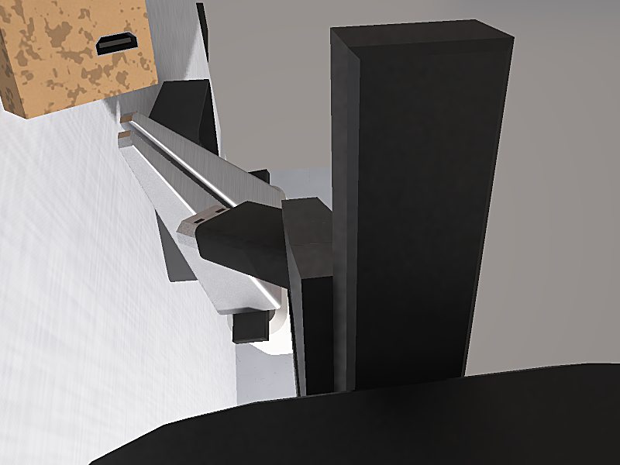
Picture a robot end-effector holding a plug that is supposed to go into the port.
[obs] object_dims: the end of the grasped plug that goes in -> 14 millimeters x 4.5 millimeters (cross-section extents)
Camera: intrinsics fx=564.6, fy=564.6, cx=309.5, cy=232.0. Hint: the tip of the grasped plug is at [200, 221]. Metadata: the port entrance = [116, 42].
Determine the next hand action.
Tilt the plug's back end 6° down in the image and 4° farther from the camera, pivoting on its tip. Move the plug 37.9 mm up in the image and 12.1 mm farther from the camera. Then guide it straight in.

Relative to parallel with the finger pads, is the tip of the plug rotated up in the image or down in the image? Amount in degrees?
down, 8°

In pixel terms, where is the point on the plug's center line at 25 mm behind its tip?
[277, 243]

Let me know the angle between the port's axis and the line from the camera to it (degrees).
32°

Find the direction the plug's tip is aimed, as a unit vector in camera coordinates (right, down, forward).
[-0.74, -0.19, 0.64]

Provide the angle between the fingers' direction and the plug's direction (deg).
42°

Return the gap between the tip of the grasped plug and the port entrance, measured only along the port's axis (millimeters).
71.6 mm

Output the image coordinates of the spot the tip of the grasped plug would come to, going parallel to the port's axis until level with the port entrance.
[48, 150]
